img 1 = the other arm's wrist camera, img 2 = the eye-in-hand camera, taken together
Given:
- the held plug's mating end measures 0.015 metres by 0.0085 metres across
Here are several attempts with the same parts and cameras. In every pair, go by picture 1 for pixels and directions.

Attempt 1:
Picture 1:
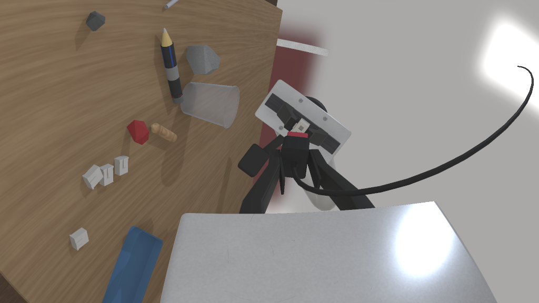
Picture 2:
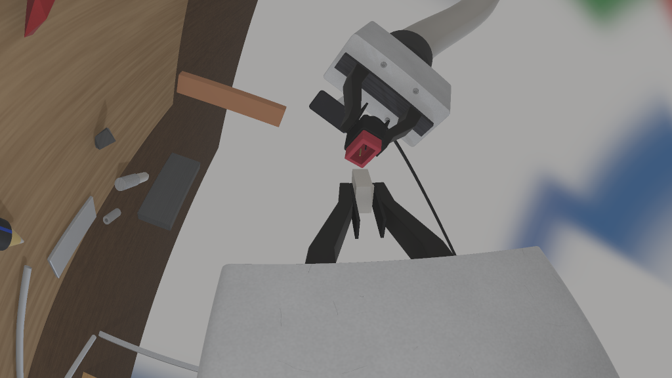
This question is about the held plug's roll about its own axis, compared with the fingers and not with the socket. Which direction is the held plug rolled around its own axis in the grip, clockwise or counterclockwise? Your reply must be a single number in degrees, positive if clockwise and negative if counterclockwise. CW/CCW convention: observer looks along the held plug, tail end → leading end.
0

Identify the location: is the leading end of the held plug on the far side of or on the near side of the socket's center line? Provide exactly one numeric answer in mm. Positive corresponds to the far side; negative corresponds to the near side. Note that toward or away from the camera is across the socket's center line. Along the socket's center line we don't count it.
0.0

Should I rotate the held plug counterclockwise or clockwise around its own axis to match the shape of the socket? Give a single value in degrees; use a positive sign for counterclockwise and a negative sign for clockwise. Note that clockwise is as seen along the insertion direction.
-30

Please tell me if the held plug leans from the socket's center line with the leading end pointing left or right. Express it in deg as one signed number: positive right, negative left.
-3

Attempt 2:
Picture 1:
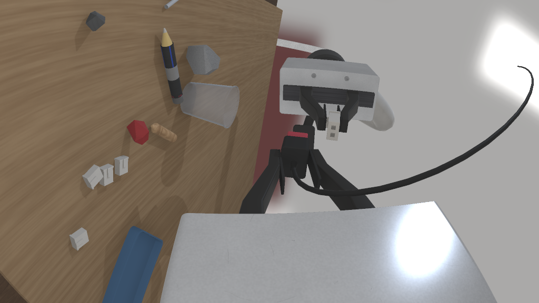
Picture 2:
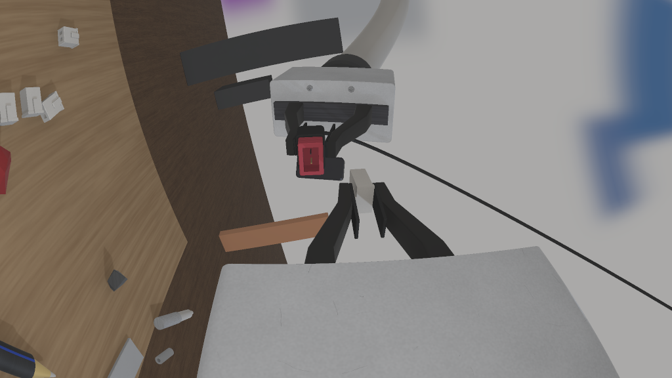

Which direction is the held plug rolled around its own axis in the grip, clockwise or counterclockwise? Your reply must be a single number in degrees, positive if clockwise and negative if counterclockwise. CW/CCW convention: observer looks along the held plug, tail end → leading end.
0

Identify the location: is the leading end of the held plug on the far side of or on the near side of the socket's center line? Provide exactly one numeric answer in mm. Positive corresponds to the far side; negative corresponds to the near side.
-6.8

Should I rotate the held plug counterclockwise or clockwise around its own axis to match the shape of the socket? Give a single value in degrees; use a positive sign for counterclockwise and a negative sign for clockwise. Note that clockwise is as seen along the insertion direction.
2

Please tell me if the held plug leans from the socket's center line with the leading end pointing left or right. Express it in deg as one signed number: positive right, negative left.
-5
